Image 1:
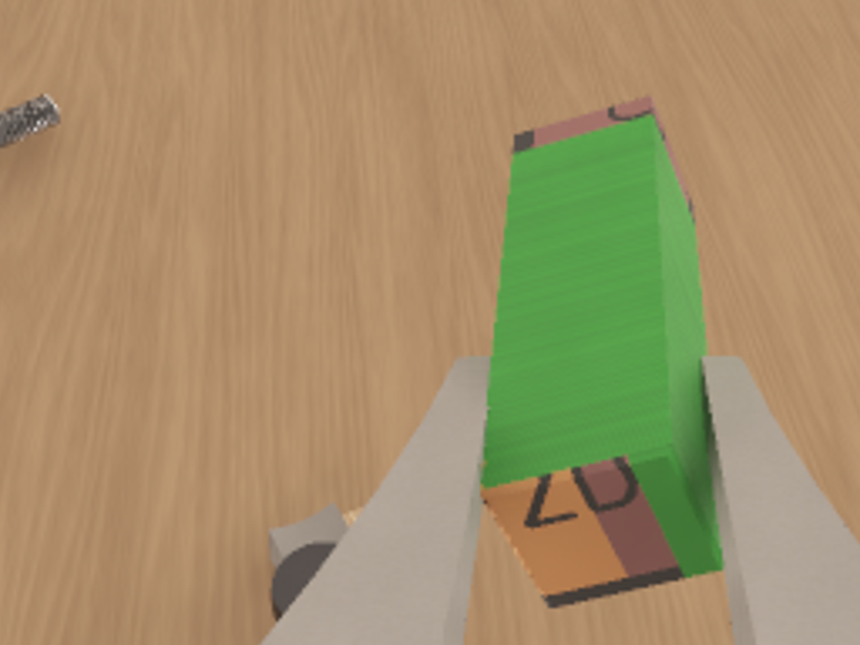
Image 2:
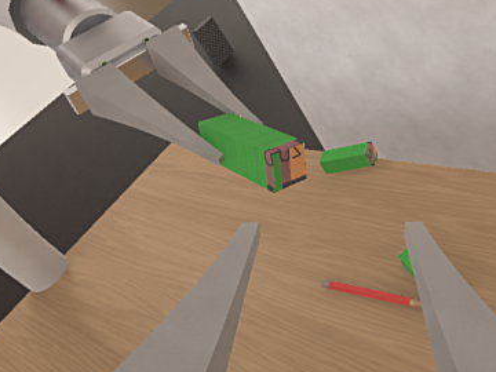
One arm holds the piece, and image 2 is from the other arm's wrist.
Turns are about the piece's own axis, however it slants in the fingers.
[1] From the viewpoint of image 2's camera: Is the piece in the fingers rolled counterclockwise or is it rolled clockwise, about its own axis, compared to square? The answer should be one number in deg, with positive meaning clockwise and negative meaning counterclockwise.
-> +19
